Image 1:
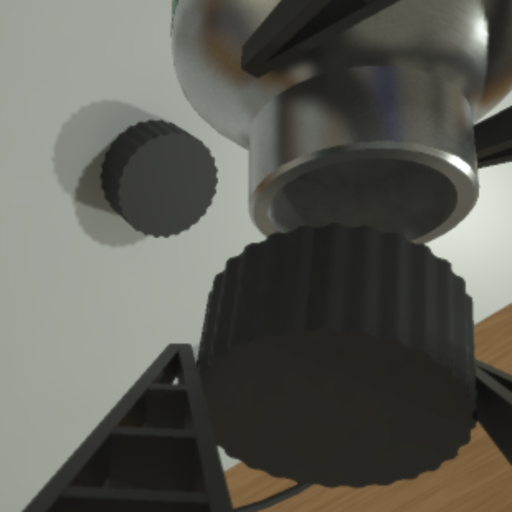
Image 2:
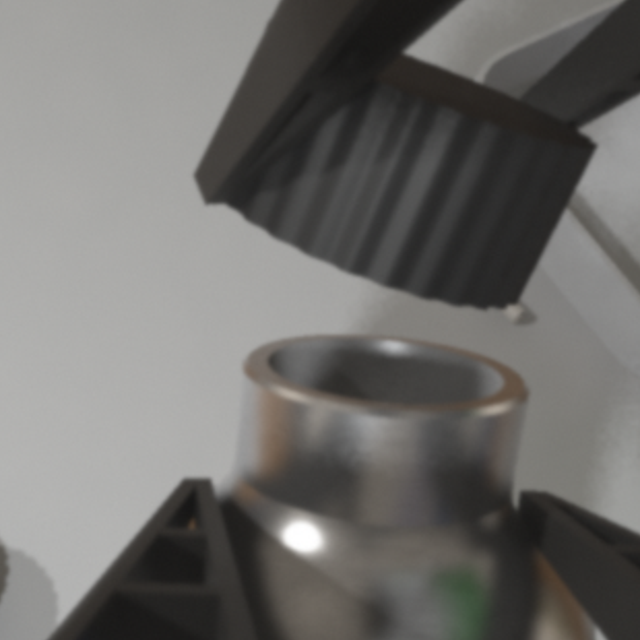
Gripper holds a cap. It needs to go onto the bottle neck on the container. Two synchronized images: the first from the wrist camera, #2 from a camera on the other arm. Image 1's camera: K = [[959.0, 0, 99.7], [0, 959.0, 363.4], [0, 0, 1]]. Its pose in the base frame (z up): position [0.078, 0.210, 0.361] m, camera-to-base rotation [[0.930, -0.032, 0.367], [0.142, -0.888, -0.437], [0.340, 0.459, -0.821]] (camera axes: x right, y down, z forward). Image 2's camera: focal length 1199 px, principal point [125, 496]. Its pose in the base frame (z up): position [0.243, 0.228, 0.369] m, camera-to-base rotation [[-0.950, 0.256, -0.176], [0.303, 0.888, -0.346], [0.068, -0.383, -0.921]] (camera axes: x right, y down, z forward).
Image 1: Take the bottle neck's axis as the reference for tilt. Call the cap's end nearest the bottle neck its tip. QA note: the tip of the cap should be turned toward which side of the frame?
Left
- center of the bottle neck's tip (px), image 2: [383, 368]
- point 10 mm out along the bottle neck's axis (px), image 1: [363, 262]

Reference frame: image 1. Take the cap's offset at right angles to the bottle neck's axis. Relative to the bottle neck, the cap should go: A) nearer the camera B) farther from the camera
A
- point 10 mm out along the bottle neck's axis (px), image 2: [392, 293]

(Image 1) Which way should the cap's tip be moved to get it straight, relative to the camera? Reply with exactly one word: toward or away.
toward

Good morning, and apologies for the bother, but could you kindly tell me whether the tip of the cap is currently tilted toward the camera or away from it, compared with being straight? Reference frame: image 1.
Away
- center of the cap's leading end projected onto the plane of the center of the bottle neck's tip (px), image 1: [332, 233]
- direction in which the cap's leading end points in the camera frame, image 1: [0.20, -0.79, 0.58]

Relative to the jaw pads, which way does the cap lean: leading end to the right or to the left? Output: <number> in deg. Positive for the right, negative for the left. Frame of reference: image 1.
9
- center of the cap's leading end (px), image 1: [335, 316]
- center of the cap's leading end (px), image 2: [365, 234]
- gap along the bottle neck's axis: 16 mm
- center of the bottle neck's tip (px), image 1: [360, 209]
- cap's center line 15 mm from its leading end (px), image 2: [412, 125]
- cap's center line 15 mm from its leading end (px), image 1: [330, 387]
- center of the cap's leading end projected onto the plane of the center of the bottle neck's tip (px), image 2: [351, 350]
